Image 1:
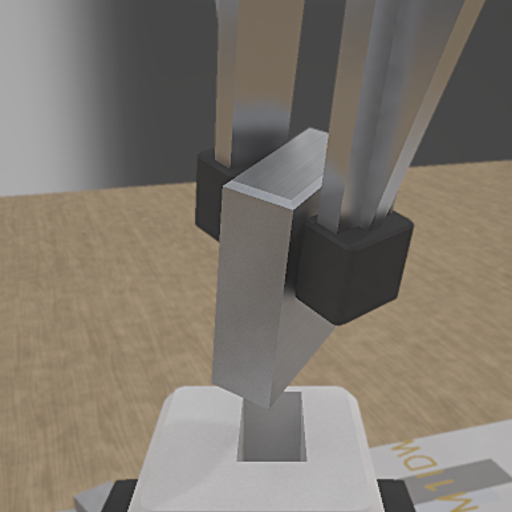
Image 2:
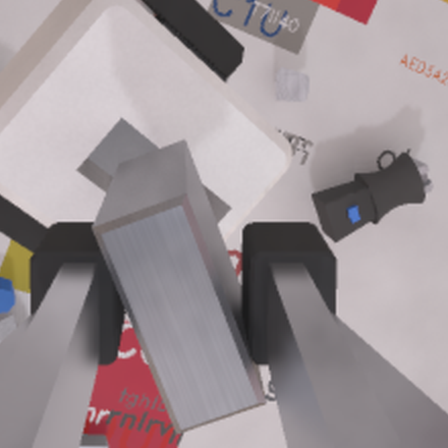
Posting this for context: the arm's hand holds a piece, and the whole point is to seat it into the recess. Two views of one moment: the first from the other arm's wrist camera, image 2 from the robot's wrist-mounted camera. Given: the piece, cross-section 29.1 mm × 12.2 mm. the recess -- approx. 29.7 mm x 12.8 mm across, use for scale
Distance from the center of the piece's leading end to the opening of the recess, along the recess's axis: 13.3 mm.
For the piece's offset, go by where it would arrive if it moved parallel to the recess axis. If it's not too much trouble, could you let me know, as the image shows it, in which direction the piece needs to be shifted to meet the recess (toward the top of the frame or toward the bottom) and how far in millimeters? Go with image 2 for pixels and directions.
Toward the top of the frame, 2 mm
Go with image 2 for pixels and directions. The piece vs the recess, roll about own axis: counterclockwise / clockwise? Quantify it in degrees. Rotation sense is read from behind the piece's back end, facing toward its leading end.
clockwise, 27.6 degrees
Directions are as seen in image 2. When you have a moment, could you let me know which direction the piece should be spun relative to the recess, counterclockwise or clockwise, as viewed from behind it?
Counterclockwise
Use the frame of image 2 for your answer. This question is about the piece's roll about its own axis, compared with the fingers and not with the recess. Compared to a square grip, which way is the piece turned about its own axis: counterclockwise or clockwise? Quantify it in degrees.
counterclockwise, 20.5 degrees
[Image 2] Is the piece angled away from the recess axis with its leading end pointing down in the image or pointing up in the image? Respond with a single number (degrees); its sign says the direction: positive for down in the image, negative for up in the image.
+7.9
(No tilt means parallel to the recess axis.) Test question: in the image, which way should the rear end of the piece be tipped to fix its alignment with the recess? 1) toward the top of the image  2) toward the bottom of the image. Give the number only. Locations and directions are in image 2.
2
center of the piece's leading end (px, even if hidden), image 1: [276, 357]
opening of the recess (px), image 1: [272, 423]
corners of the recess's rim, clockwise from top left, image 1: [243, 391], [301, 391], [307, 462], [236, 462]
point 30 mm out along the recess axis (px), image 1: [271, 279]
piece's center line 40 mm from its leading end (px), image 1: [299, 172]
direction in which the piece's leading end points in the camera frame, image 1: [-0.09, 0.82, 0.57]
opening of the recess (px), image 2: [157, 189]
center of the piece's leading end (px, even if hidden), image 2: [181, 226]
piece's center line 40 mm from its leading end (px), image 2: [181, 313]
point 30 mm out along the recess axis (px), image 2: [206, 255]
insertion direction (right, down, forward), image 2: [-0.29, -0.31, 0.91]
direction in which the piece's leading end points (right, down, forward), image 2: [0.00, -0.19, 0.98]
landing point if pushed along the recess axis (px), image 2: [162, 200]
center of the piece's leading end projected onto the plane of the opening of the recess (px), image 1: [276, 418]
